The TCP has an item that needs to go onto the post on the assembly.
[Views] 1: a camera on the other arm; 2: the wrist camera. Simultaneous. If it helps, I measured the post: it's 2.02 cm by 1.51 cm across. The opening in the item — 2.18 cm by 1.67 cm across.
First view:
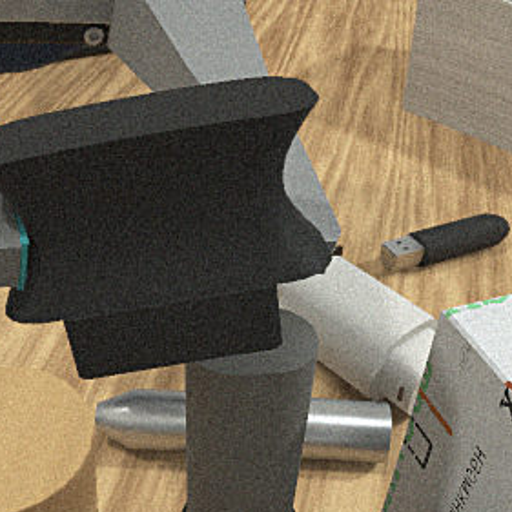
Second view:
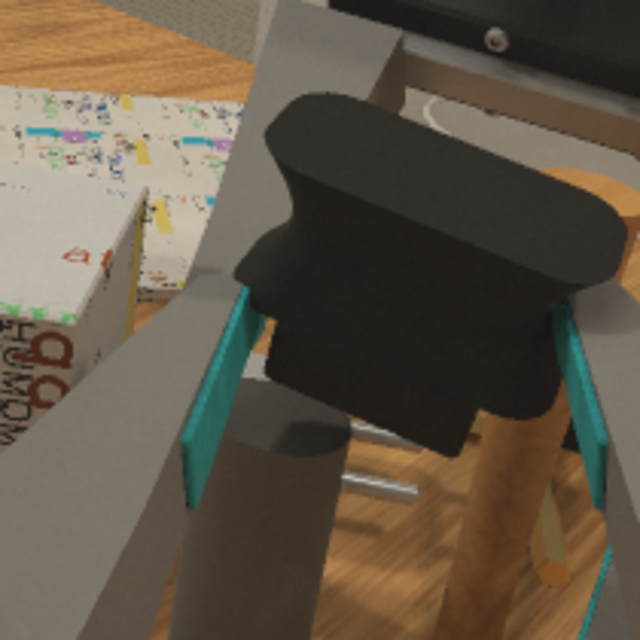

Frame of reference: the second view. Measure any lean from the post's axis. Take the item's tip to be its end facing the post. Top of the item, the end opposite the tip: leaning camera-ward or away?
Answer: Camera-ward

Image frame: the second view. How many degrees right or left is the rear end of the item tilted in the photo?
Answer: 5° right.

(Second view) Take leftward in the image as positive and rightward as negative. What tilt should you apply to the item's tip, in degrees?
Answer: -5°

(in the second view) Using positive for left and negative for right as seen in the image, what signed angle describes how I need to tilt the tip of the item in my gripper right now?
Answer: -5°

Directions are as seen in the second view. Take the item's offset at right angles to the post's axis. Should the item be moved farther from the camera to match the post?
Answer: No

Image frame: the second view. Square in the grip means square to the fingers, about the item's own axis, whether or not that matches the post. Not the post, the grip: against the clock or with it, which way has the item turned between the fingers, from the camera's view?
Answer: with

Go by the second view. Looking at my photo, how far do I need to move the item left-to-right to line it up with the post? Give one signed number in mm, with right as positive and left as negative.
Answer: -12.5 mm
